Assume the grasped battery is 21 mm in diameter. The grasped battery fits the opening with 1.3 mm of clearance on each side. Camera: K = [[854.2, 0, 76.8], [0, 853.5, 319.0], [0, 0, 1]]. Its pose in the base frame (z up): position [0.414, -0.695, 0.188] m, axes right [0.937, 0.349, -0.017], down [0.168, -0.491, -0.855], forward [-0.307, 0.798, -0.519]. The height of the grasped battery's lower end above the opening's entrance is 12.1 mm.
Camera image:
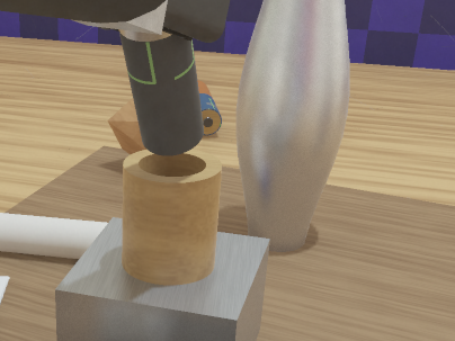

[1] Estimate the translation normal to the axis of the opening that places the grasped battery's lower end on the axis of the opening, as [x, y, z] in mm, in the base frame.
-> [-0.8, 4.4, 0.0]
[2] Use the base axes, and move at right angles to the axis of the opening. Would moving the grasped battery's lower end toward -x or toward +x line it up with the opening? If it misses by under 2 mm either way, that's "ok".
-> ok
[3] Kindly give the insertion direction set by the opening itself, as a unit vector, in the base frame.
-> [0.00, 0.00, -1.00]
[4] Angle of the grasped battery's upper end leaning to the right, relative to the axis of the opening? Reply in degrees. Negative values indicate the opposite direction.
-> -9
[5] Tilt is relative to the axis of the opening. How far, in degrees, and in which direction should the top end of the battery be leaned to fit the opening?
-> 9° to the right
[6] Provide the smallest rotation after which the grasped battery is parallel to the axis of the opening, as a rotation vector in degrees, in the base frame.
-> [-24, 4, 0]
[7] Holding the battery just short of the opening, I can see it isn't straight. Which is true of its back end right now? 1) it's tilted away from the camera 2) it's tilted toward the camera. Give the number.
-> 2
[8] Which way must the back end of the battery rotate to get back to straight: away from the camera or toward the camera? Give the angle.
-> Away from the camera, 23°
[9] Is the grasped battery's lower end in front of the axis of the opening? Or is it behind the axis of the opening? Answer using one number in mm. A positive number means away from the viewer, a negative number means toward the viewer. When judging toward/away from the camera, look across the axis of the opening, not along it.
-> -4.4
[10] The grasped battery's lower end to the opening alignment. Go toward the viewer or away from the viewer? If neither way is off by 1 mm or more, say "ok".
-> Away
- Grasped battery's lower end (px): (172, 134)
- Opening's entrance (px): (172, 164)
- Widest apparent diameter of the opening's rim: 68 px
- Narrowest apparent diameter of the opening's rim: 24 px
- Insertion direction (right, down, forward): [0.02, 0.85, 0.52]
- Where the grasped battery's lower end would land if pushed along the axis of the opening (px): (171, 168)
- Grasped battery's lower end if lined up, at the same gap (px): (173, 130)
